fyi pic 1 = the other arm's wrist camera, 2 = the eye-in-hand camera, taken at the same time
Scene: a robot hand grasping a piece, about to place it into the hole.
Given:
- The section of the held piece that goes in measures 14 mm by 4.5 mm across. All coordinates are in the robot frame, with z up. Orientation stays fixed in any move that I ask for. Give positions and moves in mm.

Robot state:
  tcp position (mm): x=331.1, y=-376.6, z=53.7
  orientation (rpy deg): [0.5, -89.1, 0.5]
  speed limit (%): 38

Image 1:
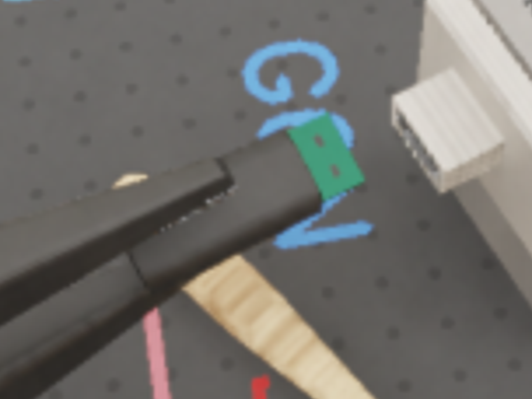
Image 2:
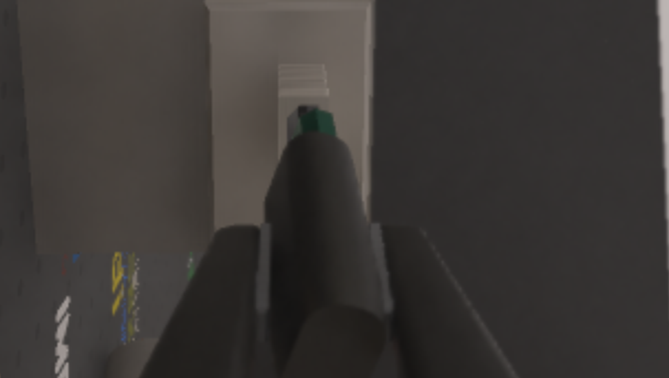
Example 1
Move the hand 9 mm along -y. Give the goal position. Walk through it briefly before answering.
Now at x=331.1, y=-376.6, z=53.7
Move by x=0.0, y=-9.0, z=0.0
x: 331.1 + 0.0 = 331.1
y: -376.6 - 9.0 = -385.6
z: 53.7 + 0.0 = 53.7
Answer: x=331.1, y=-385.6, z=53.7
